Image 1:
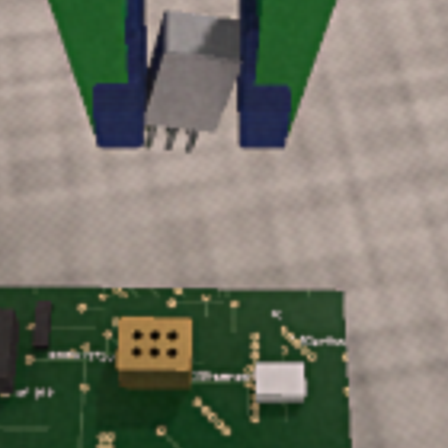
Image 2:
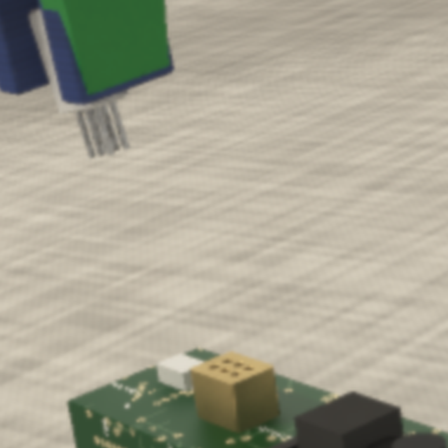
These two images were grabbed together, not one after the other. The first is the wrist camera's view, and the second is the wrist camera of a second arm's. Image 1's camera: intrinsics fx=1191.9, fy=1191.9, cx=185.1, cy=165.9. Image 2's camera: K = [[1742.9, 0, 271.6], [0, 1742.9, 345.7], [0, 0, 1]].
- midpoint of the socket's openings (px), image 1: (154, 343)
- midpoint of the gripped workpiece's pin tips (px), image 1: (168, 138)
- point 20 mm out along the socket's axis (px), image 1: (150, 285)
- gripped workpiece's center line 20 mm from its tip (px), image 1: (202, 40)
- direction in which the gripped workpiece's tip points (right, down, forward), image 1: [-0.20, 0.51, 0.83]
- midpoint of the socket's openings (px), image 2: (231, 367)
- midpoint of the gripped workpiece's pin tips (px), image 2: (109, 153)
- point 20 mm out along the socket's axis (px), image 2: (211, 237)
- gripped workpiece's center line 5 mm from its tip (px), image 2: (98, 117)
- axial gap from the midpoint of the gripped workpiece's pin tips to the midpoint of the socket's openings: 35.5 mm
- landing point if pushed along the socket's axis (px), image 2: (151, 393)
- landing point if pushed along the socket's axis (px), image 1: (172, 262)
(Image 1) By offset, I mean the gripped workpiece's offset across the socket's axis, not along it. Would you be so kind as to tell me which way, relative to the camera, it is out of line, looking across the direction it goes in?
Away from the camera
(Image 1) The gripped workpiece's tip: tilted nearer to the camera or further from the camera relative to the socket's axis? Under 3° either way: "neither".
neither
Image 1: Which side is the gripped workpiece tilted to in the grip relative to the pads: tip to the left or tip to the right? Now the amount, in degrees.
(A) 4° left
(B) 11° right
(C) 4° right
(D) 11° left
D
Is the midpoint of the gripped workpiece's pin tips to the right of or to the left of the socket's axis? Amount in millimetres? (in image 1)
right, 3.3 mm
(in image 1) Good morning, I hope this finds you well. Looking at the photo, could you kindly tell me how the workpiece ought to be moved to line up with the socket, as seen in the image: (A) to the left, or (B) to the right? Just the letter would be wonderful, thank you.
A
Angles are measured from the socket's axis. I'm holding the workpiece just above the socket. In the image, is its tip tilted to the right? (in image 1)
No
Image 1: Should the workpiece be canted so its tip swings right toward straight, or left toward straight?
Right
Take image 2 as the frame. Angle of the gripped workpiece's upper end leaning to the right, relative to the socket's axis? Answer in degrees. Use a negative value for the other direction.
-8
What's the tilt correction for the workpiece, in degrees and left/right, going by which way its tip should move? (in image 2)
8° left
